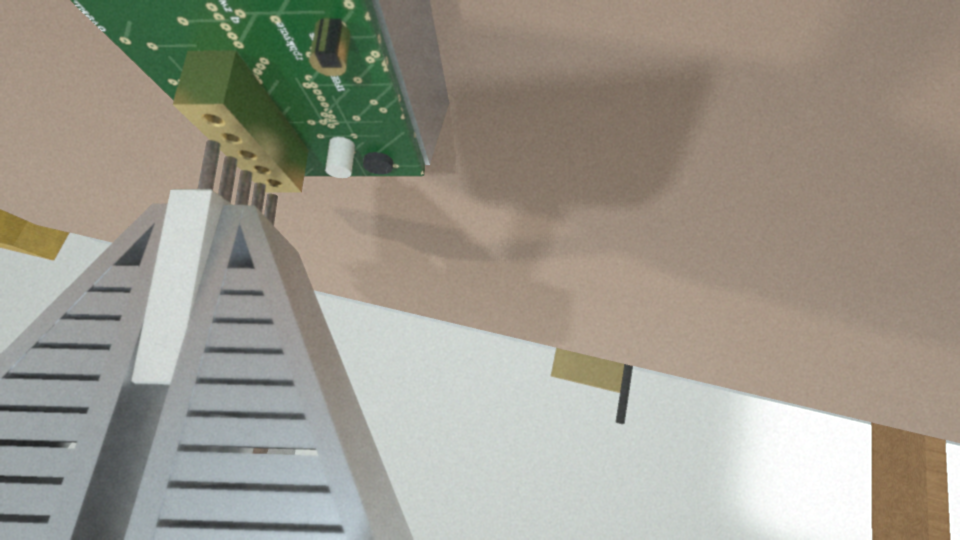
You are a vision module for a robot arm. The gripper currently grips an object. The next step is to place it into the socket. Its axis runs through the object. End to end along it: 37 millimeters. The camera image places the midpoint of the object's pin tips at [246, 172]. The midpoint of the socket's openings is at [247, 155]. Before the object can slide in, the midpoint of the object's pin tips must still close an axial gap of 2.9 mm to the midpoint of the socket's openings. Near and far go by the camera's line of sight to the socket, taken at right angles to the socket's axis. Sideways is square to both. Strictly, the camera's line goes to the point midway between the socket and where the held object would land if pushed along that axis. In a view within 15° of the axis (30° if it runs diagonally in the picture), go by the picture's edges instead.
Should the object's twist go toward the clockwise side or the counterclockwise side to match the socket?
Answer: counterclockwise

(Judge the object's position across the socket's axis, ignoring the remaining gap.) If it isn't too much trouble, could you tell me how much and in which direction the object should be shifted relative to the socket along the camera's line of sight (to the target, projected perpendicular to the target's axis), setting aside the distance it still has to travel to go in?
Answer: 0.7 mm toward the camera

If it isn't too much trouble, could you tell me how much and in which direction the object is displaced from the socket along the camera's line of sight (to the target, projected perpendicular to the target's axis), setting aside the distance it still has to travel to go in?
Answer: 0.7 mm away from the camera

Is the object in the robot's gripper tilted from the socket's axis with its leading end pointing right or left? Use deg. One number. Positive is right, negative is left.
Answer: -2.1

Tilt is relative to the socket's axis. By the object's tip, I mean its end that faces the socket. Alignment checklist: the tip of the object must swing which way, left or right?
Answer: right

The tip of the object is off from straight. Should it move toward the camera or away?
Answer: away

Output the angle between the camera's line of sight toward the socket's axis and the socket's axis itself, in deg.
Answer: 62.3

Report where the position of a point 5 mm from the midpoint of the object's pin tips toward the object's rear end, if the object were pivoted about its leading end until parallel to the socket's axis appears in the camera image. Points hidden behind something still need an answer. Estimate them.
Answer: [241, 197]
